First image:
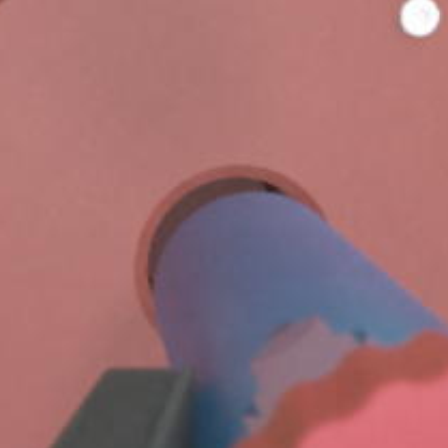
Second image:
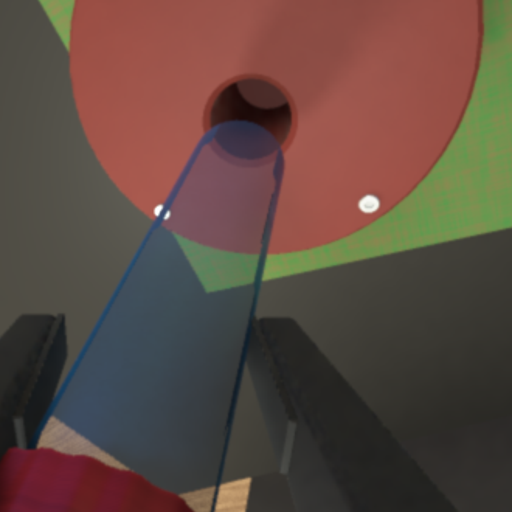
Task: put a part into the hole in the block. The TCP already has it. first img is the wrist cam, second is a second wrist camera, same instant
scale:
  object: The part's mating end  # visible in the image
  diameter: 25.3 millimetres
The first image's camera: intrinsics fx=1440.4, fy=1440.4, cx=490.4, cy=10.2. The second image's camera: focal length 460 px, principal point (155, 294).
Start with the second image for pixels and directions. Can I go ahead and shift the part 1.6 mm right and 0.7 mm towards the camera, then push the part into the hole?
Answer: Not yet. That move goes the wrong way. Move the part 1.6 mm left and 0.7 mm towards the camera. Then slide it straight in.
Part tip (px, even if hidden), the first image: (251, 286)
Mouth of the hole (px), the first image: (237, 265)
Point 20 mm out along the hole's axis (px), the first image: (255, 286)
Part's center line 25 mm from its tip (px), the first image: (276, 327)
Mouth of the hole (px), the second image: (248, 123)
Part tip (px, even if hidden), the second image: (237, 165)
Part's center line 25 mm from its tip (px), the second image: (220, 210)
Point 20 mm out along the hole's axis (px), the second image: (237, 151)
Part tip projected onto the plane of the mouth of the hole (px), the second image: (252, 127)
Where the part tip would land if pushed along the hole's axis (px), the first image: (227, 258)
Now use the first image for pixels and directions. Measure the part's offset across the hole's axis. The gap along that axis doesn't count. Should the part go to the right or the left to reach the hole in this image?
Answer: The right
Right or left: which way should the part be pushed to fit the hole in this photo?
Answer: It should be pushed to the right.
